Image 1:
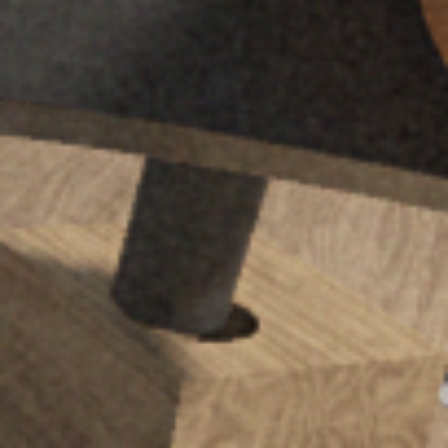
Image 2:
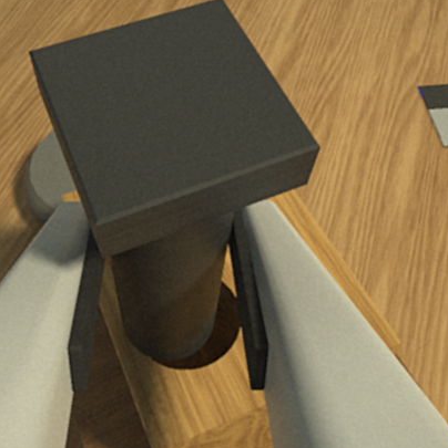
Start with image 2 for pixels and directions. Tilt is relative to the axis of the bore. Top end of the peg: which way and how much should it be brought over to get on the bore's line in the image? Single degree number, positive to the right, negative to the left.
-3°

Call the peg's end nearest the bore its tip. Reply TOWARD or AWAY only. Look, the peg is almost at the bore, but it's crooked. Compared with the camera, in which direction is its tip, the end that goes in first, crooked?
AWAY

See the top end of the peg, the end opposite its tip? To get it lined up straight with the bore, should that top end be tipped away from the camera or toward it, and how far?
Away from the camera, 8 degrees.

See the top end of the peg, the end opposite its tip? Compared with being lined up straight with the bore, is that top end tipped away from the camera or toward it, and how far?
Toward the camera, 8 degrees.

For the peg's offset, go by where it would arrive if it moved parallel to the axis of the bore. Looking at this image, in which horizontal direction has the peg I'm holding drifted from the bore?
To the left.

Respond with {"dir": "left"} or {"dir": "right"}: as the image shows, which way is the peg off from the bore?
{"dir": "left"}
